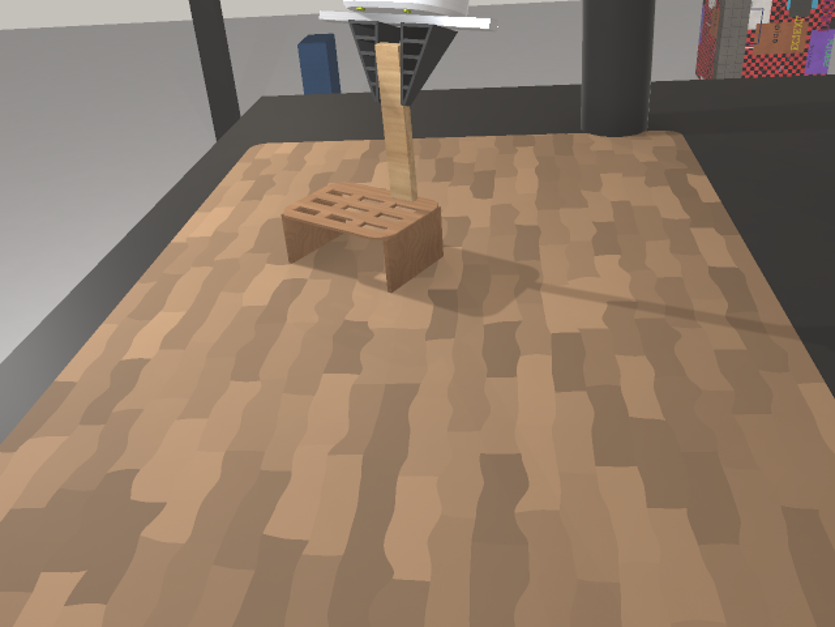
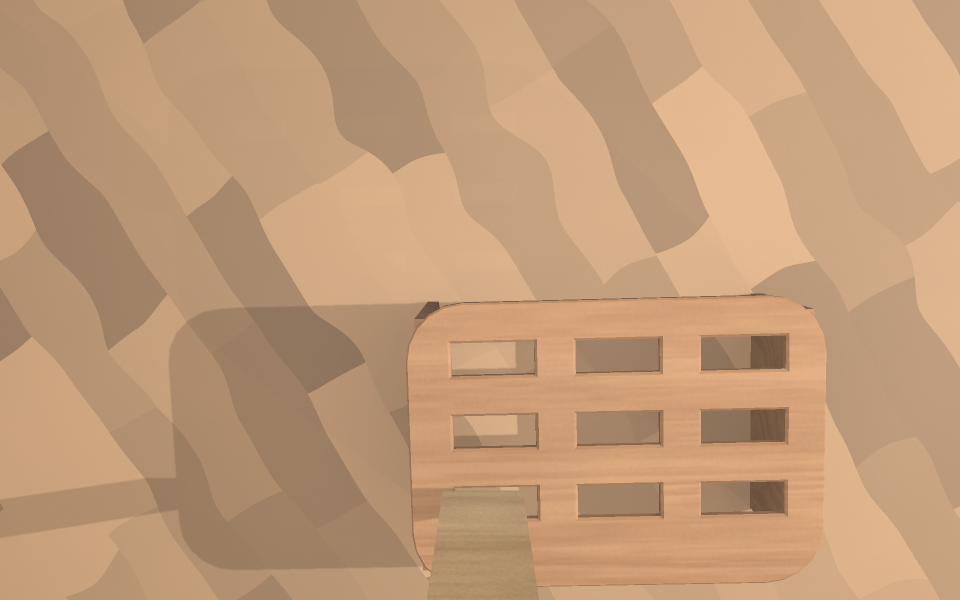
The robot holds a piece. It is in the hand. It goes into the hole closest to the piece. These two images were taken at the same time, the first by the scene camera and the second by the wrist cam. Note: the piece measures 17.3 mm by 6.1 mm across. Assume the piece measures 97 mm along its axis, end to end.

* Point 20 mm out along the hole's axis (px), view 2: x=496, y=538
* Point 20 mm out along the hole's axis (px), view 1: x=402, y=178

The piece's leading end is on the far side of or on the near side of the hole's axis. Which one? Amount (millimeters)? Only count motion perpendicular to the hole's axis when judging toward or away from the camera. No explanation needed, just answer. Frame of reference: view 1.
4.1 mm to the near side

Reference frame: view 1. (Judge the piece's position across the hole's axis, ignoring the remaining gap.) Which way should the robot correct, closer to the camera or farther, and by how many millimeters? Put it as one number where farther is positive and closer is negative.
+4.1 mm

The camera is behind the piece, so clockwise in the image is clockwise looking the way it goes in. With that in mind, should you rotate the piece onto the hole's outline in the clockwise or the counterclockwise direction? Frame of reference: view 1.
Rotate it in the counterclockwise direction.

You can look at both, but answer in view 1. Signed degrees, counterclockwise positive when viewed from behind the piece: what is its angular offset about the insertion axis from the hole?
-1.6
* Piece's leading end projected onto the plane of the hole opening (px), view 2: x=483, y=491
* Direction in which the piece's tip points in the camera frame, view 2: [0.00, -0.10, 1.00]
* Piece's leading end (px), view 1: x=404, y=198
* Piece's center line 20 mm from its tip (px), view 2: x=482, y=540
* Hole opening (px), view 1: x=404, y=207
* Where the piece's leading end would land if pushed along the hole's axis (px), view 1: x=405, y=209
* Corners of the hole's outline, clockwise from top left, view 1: x=389, y=207, x=396, y=203, x=419, y=208, x=412, y=212

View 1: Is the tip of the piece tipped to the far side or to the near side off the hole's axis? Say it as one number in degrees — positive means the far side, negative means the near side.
-0.6

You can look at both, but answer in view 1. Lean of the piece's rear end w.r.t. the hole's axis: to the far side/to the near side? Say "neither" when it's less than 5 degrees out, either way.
neither
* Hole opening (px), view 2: x=496, y=504
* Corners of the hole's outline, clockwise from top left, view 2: x=454, y=488, x=537, y=487, x=538, y=519, x=455, y=520
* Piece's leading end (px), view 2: x=482, y=504

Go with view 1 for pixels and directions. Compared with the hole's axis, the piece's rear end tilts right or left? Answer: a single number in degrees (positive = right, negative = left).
-1.0

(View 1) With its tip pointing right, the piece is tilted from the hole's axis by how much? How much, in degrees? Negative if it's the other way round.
1.0
